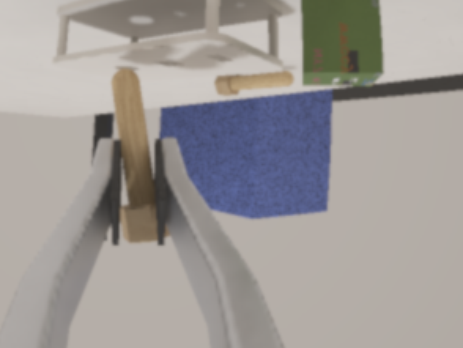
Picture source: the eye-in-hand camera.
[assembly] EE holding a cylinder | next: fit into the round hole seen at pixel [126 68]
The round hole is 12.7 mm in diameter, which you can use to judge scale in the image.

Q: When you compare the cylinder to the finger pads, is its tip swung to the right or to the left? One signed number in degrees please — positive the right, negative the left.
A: -8
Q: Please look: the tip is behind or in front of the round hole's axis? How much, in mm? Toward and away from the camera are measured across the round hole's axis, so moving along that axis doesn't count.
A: Unclear from this view: probably between 42.0 mm in front and 23.0 mm in front. A closer look or another angle would help.
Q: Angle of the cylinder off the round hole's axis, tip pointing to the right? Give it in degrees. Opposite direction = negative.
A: -11
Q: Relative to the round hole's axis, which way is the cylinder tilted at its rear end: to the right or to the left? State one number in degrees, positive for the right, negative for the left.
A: 11
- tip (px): (123, 69)
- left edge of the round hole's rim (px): (114, 67)
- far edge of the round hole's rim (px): (126, 70)
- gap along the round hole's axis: 5.2 mm
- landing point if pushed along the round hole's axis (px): (124, 57)
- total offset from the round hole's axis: 26.6 mm
